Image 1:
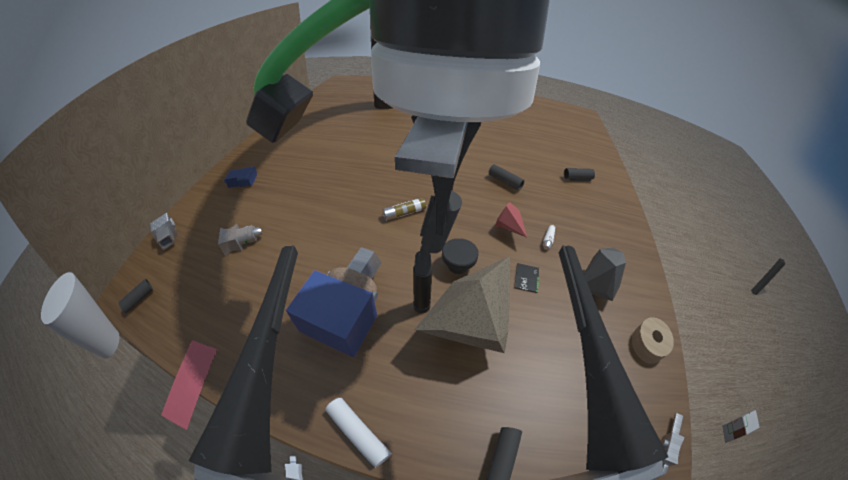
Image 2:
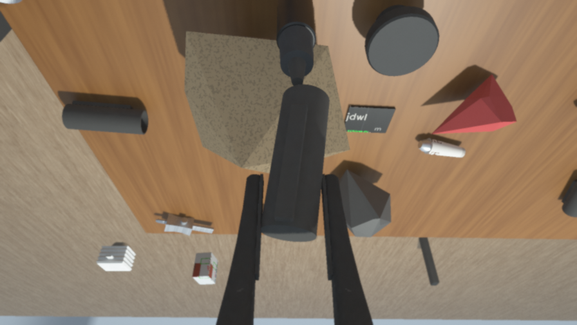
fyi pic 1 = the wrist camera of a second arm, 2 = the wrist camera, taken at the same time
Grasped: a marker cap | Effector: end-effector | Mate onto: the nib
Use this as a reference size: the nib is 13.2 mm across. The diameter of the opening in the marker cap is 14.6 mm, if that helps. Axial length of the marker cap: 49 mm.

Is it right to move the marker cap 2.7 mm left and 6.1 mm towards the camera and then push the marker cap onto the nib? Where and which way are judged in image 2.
No. Tilt the marker cap's rear end 8° right and 11° towards the camera, pivoting on its leading end. Then make that move, and guide it straight on.
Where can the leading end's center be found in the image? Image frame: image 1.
(432, 243)
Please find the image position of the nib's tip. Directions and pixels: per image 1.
(423, 247)
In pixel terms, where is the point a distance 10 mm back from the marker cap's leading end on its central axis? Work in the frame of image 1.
(435, 236)
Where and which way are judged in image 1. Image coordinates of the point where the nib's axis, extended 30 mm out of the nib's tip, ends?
(424, 216)
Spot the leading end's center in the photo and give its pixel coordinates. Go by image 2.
(306, 99)
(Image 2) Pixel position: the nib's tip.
(297, 82)
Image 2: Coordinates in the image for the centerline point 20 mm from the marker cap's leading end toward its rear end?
(299, 148)
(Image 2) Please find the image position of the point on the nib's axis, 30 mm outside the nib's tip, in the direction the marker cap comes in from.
(299, 149)
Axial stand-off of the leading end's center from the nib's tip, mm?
2.0 mm
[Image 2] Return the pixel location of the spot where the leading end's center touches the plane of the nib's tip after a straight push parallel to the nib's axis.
(305, 95)
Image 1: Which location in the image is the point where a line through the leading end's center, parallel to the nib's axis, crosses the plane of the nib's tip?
(432, 245)
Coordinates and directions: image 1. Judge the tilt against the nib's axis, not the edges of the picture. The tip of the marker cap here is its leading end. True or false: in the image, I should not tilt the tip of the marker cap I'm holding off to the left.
True
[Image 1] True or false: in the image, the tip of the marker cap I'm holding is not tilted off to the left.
False
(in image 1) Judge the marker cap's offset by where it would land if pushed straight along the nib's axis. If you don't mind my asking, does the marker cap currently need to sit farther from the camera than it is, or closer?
closer
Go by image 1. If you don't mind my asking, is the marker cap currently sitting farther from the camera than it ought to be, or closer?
farther
